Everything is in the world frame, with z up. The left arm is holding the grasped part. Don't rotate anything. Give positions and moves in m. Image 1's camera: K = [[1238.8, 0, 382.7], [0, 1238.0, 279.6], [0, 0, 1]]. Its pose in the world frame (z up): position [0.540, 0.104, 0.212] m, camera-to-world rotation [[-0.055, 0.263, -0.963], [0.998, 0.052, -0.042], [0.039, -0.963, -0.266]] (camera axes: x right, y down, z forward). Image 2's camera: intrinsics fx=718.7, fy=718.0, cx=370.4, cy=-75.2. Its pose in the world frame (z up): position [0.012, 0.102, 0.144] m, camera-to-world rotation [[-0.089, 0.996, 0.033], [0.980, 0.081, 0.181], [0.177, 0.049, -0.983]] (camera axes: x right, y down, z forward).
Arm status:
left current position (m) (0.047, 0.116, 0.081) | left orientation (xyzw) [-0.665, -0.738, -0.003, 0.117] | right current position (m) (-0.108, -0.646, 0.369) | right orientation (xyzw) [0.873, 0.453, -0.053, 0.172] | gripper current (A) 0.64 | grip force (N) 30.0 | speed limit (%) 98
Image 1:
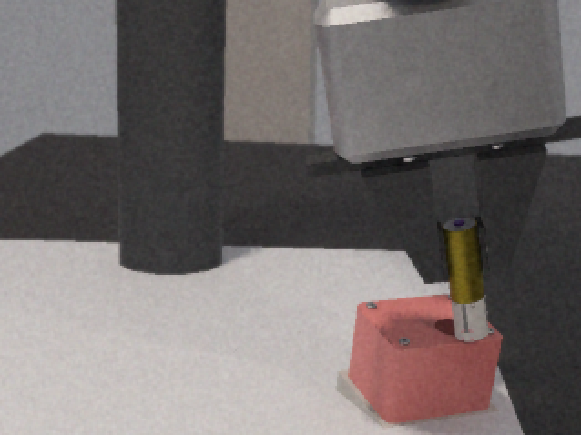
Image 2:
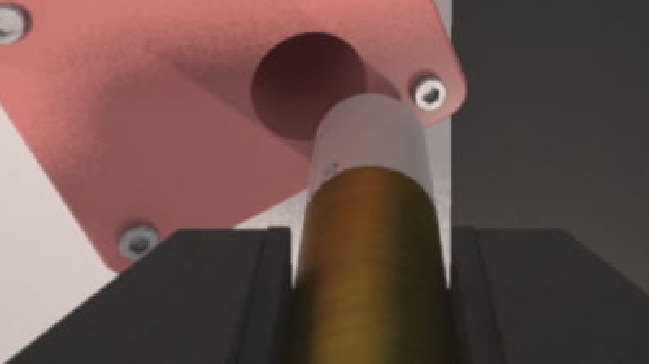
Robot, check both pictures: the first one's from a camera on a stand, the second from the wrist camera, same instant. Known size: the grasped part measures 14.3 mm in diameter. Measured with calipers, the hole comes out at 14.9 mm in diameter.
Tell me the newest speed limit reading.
98%

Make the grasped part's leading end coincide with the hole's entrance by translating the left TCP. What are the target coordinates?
(0.040, 0.107, 0.081)
